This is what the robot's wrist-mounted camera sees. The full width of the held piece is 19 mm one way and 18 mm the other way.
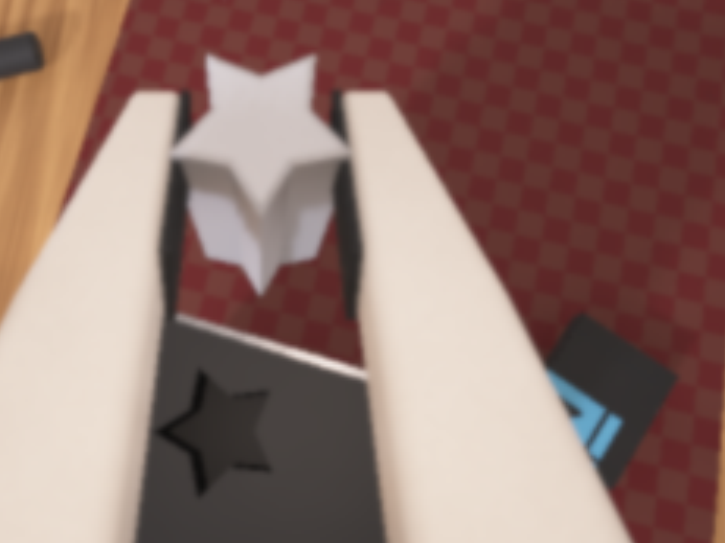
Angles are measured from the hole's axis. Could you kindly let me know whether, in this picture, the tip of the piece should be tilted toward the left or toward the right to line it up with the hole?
The tip should be tilted toward the right.
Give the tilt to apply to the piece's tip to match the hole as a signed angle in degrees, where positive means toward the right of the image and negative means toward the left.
+3°
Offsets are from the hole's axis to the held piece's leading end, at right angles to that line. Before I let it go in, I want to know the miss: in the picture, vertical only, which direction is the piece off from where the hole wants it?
Up
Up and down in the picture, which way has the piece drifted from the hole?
Up
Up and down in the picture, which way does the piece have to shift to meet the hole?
Down
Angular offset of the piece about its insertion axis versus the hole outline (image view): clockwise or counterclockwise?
counterclockwise
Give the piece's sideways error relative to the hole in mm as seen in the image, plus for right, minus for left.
+8.4 mm
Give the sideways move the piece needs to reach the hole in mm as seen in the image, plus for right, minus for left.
-8.4 mm
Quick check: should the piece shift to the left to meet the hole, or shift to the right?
It should shift to the left.
